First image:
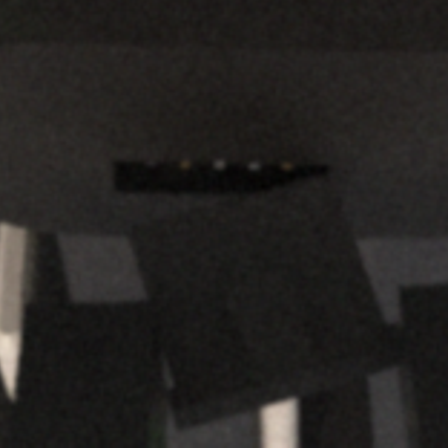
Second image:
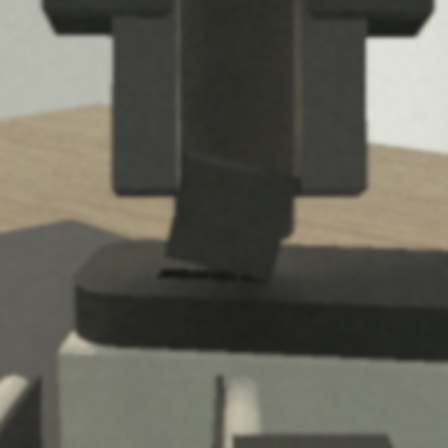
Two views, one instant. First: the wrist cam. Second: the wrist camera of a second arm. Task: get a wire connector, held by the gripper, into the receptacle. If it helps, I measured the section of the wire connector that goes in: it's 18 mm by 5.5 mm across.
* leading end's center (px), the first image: (229, 212)
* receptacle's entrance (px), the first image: (220, 179)
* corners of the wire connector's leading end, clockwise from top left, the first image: (126, 226), (328, 170), (328, 197), (133, 251)
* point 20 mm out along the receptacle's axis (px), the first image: (229, 396)
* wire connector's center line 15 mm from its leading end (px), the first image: (282, 367)
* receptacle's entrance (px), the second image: (213, 275)
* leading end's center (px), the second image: (217, 264)
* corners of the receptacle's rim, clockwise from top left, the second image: (161, 267), (269, 272), (266, 282), (155, 278)
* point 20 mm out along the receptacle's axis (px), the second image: (213, 157)
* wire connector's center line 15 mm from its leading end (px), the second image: (240, 179)
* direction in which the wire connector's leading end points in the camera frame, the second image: [-0.26, 0.92, 0.29]
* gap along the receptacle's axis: 2.4 mm
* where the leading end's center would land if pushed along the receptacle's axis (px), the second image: (217, 278)
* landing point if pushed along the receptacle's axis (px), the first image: (228, 188)

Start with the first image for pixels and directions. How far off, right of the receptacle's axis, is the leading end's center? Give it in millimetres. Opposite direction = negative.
0.7

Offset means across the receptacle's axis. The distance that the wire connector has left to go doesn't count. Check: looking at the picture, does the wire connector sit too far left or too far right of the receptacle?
Too far right

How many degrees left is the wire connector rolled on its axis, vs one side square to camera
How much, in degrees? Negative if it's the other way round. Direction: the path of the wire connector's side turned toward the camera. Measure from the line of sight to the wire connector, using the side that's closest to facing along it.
-4

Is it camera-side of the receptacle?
No.

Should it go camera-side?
Yes.

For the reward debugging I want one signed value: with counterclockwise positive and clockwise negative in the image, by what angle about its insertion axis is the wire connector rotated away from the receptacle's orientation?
8°

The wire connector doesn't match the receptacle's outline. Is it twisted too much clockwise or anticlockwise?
anticlockwise

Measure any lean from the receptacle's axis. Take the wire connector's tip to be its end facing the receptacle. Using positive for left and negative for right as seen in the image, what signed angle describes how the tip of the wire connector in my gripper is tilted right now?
14°

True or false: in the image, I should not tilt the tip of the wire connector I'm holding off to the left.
True

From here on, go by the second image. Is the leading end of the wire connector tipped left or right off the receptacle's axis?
left

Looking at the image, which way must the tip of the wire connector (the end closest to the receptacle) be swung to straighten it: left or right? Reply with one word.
right
